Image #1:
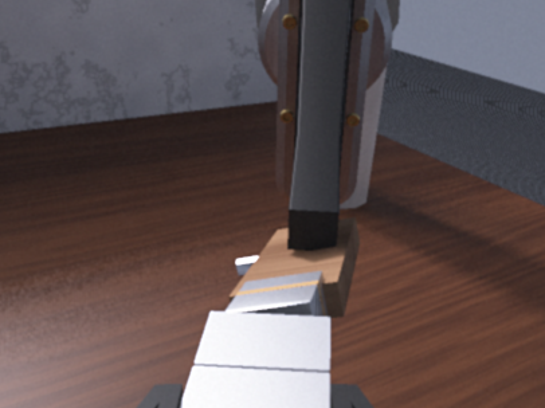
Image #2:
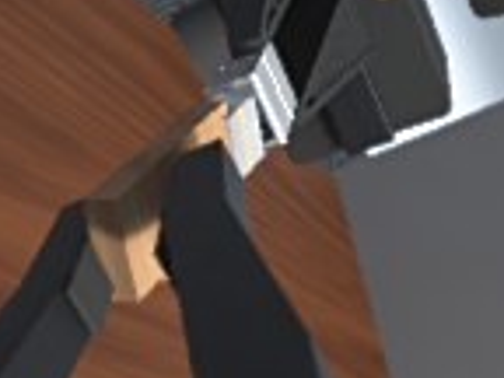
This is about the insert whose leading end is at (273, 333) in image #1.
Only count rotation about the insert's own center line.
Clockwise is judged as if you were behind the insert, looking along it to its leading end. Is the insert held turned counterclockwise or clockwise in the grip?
Clockwise

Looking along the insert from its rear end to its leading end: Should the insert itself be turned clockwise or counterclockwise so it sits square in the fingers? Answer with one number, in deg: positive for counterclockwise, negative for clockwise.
17

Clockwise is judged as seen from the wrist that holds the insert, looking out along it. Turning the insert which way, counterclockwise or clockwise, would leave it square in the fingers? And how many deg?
Counterclockwise, 17°

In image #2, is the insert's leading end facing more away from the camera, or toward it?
Away
